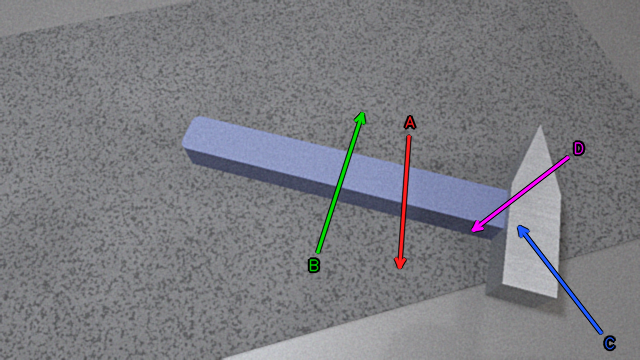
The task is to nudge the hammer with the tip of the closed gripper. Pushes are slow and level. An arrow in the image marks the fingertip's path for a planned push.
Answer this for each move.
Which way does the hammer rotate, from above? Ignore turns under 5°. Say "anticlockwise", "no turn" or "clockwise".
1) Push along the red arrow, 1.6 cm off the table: anticlockwise
